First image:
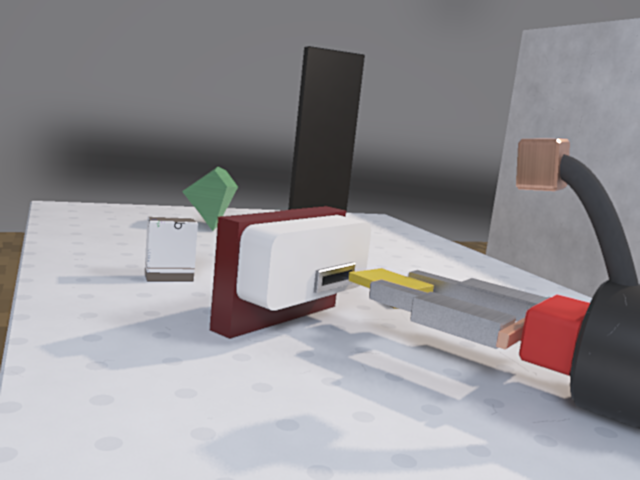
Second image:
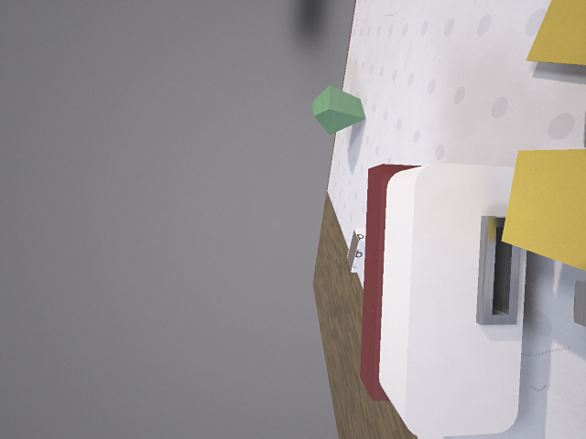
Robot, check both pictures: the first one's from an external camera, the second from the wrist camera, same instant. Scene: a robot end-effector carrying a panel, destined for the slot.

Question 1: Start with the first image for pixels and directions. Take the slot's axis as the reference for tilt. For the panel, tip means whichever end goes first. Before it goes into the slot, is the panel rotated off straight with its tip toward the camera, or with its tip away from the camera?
It's rotated with its tip away from the camera.
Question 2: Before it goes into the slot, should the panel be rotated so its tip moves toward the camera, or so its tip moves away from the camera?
It should be rotated so its tip moves toward the camera.
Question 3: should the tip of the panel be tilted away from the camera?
no
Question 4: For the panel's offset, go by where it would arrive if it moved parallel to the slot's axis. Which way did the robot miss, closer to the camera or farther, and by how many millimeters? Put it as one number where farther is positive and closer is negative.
+27.6 mm
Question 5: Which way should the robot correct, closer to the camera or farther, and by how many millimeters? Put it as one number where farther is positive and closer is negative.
-27.6 mm
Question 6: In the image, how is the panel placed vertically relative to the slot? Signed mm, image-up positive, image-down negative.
+8.0 mm
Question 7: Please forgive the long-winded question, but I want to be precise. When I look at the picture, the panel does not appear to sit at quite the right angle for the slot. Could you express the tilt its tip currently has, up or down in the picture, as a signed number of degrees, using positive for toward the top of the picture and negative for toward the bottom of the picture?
+2.8°
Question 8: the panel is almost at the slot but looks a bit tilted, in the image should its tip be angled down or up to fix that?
its tip should be angled down.
